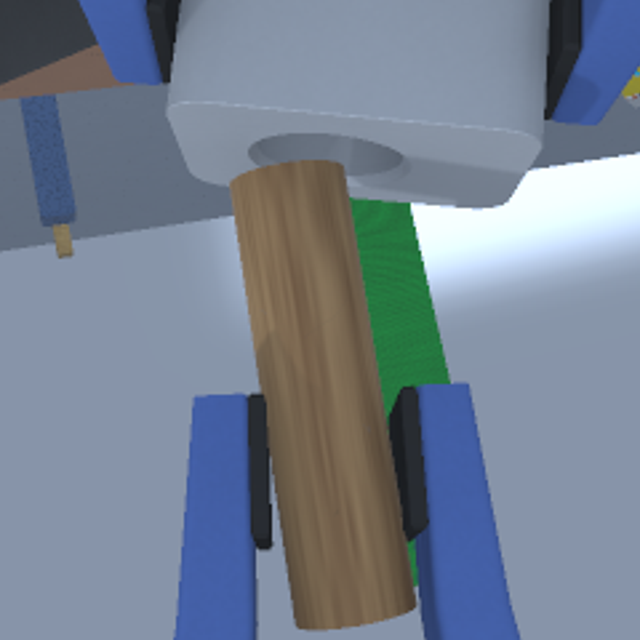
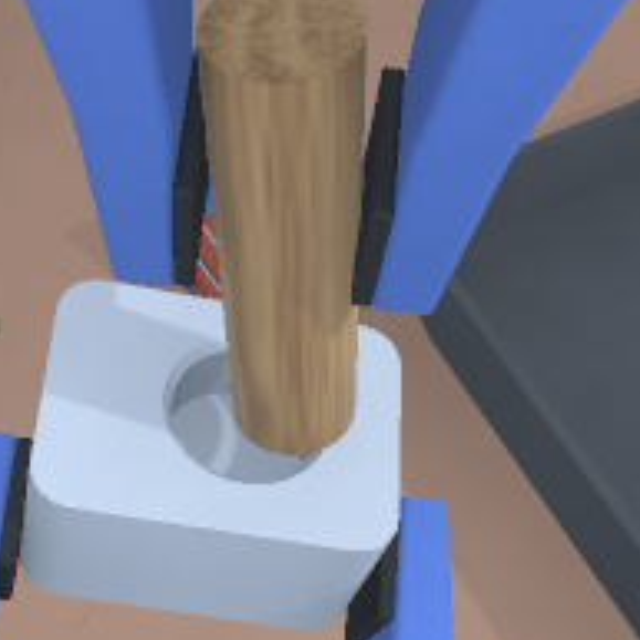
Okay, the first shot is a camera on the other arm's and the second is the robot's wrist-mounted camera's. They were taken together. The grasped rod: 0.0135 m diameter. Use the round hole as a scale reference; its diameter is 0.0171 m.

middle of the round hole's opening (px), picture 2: [248, 408]
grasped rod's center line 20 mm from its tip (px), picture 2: [290, 282]
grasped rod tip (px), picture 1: [287, 176]
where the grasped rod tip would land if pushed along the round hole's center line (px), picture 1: [289, 157]
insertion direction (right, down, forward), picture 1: [0.09, -0.97, 0.22]
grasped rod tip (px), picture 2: [294, 405]
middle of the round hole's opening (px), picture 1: [329, 161]
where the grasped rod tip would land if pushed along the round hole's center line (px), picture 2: [289, 416]
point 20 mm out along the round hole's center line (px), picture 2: [287, 302]
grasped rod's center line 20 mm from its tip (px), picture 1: [313, 346]
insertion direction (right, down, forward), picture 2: [-0.19, 0.48, 0.86]
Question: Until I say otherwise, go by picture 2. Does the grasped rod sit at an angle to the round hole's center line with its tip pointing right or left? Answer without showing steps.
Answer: right
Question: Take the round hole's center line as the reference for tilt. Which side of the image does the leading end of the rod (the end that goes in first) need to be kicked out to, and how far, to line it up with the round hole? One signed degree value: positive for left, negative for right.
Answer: 15°
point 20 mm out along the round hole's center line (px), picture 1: [313, 330]
